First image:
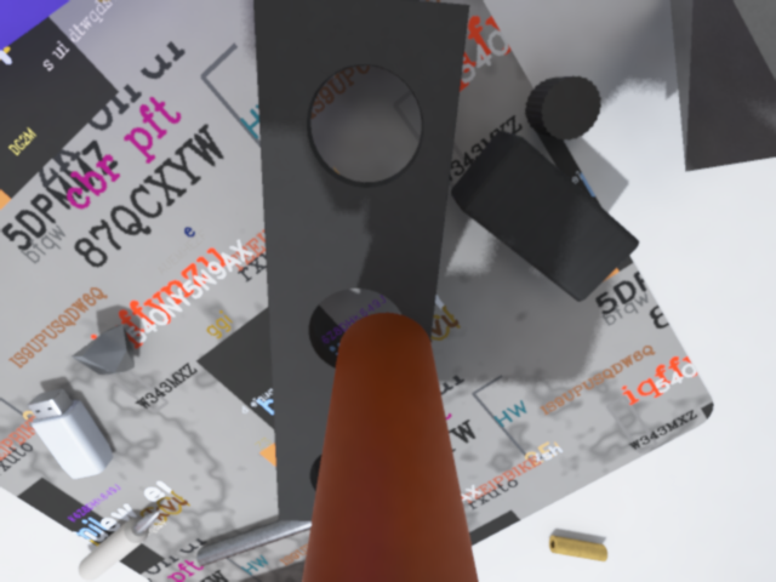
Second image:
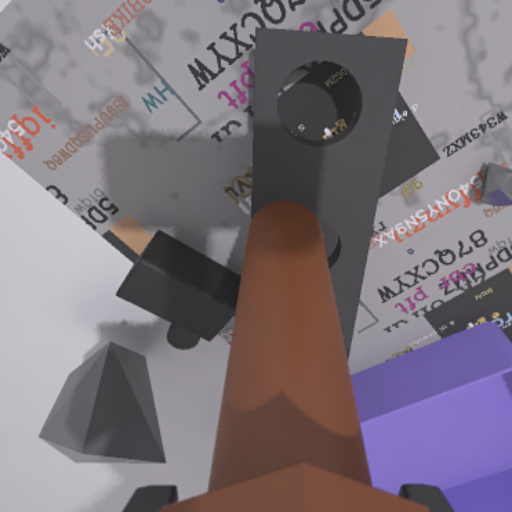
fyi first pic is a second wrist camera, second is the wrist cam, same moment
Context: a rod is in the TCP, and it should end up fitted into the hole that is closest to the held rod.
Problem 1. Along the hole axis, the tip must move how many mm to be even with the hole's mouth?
0.2 mm
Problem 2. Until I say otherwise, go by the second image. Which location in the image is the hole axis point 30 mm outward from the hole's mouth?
(311, 299)
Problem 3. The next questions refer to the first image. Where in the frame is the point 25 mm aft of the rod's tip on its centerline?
(386, 404)
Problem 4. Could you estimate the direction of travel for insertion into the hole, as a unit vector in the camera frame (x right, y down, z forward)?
[-0.04, -0.40, 0.92]
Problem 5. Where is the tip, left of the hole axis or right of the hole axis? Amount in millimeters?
9.0 mm right
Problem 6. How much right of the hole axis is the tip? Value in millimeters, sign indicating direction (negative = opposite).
9.0
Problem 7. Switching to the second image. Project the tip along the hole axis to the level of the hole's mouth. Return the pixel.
(284, 233)
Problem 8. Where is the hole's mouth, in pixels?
(305, 248)
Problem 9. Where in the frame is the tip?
(284, 233)
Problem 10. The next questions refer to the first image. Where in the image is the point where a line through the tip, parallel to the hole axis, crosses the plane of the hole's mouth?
(385, 353)
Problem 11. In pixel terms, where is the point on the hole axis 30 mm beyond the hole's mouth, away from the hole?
(351, 392)
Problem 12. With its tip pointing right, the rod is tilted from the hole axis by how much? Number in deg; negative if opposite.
0
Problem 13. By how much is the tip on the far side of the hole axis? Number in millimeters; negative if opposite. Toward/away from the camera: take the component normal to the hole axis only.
7.4
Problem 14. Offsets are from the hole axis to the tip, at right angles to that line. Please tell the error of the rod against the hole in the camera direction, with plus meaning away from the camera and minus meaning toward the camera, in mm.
+7.4 mm
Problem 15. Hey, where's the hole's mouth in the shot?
(357, 332)
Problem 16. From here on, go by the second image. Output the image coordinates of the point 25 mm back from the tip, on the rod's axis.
(285, 272)
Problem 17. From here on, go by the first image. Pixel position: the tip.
(385, 354)
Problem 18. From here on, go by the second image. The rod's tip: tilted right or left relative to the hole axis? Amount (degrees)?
0°
